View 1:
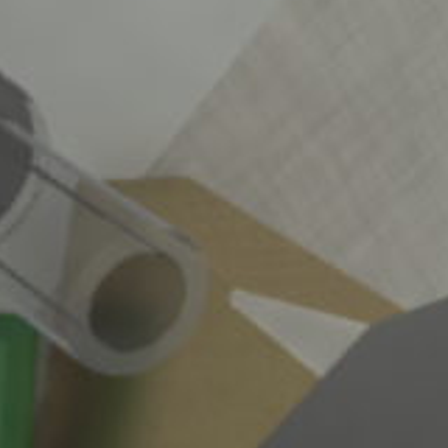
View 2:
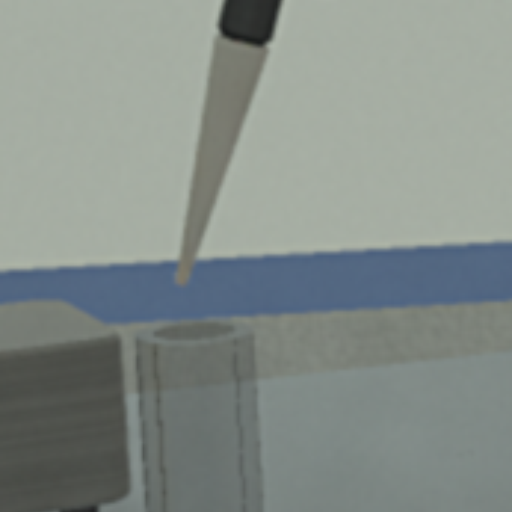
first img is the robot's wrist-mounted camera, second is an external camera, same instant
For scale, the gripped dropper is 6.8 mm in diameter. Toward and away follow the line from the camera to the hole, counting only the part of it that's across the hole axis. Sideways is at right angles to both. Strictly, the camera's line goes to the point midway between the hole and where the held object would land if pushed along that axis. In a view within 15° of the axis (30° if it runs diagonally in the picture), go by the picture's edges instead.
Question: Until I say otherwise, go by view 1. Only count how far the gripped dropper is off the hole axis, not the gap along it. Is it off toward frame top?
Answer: Yes

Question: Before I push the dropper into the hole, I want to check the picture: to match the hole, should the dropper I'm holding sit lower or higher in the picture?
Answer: lower

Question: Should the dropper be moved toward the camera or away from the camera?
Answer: toward the camera

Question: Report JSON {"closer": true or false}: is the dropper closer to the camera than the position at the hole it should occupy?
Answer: {"closer": false}

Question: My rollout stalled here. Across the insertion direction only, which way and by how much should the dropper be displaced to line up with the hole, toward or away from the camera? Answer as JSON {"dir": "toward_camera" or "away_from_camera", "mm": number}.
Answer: {"dir": "toward_camera", "mm": 2.6}

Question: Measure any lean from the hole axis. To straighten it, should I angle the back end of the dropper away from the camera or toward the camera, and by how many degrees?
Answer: Away from the camera, 17 degrees

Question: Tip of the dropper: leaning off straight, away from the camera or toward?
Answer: Away

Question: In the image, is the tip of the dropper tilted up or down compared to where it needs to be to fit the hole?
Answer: down

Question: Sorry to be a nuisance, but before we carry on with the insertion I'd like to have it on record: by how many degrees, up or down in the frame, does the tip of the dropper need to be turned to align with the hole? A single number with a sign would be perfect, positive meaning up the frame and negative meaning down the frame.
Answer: +2°

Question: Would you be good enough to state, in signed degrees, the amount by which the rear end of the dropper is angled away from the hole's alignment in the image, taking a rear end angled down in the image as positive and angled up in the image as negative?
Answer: -2°
